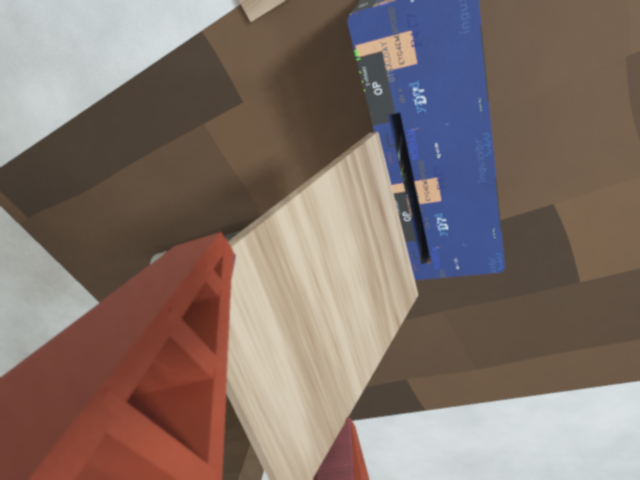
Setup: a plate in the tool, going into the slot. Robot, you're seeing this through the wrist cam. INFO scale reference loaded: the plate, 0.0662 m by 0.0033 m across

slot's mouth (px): [411, 196]
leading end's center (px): [395, 219]
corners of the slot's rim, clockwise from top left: [387, 114], [400, 112], [431, 263], [421, 264]
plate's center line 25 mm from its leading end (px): [367, 253]
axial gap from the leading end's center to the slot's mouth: 13.2 mm
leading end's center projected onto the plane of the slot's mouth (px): [398, 200]
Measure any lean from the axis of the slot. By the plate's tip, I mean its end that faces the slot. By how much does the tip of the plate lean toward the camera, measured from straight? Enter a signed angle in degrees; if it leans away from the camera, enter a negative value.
-4°
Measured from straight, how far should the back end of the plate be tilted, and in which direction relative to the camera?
4°, away from the camera
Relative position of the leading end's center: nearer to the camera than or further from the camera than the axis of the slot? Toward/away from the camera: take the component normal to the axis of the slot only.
further
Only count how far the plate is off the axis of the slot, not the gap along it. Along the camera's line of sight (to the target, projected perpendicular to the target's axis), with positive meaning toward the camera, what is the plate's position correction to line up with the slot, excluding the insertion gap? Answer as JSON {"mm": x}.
{"mm": 2.6}
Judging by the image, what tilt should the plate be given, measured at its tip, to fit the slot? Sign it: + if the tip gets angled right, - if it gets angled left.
-17°
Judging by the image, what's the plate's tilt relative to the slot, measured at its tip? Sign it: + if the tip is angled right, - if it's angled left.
17°
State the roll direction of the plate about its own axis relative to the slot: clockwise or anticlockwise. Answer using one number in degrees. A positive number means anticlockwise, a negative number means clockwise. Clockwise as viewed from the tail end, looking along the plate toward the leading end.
3
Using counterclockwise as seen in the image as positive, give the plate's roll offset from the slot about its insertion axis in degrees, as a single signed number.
3
